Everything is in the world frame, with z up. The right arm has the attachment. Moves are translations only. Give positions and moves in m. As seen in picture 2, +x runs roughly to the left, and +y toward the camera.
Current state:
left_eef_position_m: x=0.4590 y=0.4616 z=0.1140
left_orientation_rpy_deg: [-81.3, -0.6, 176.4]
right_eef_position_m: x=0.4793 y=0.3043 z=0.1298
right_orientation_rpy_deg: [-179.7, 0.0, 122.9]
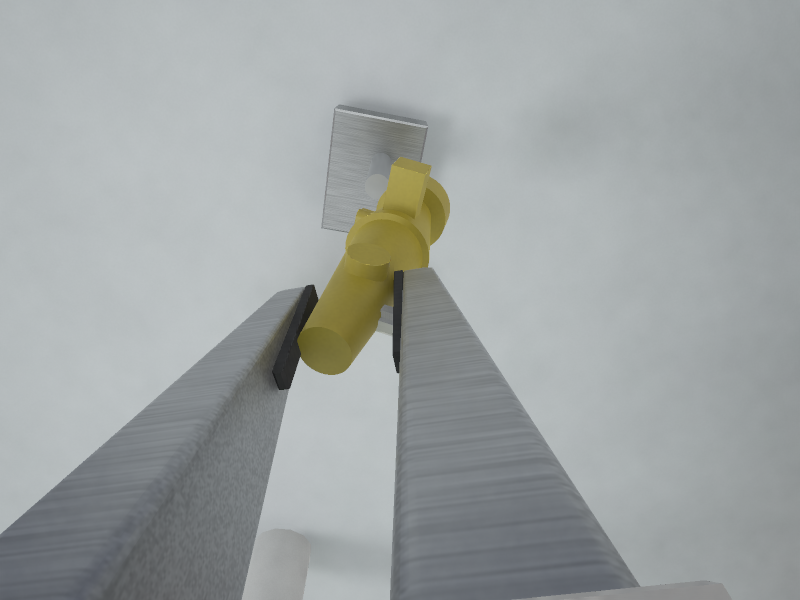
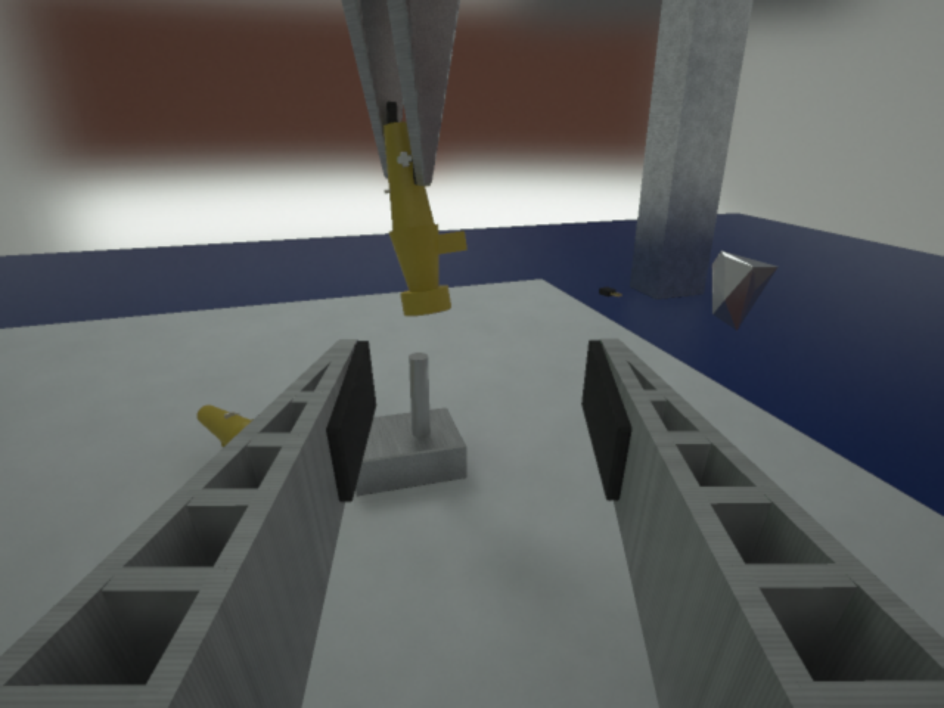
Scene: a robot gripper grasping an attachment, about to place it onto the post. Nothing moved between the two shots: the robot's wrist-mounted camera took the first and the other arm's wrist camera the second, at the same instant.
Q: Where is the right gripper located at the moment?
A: x=0.4793 y=0.3043 z=0.1298
